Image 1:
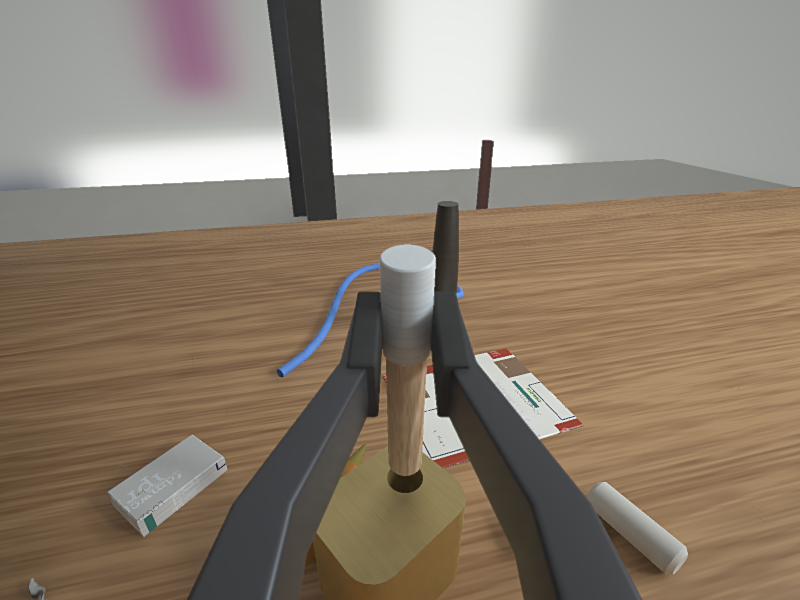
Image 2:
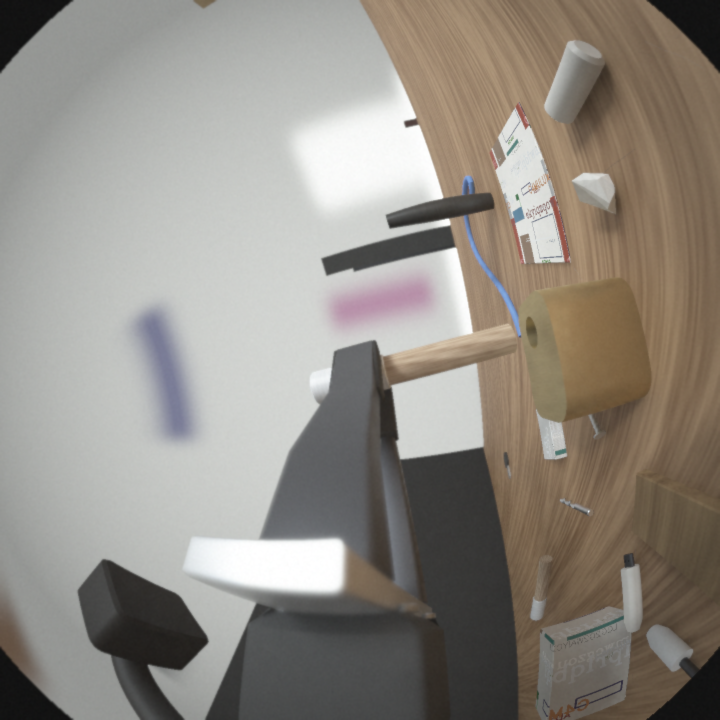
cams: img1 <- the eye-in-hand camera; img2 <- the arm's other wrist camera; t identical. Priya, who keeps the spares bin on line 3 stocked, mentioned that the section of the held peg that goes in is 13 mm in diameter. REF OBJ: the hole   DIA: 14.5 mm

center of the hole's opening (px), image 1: [405, 477]
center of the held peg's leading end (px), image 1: [405, 460]
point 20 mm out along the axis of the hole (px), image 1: [405, 441]
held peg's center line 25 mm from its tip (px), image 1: [405, 417]
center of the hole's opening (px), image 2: [531, 332]
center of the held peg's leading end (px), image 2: [510, 338]
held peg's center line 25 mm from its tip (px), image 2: [458, 352]
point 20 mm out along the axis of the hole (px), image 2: [490, 340]
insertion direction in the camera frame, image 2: [0.95, -0.19, -0.27]
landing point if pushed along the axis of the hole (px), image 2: [532, 333]
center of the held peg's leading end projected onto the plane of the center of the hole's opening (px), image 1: [405, 479]
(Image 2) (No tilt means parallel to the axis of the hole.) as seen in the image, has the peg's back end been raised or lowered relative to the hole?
it's been lowered.
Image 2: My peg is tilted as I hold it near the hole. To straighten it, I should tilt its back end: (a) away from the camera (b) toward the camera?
a
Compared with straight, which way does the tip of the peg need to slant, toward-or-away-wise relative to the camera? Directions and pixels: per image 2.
Toward the camera
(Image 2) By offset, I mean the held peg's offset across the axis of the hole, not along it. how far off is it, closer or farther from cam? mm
closer, 1 mm
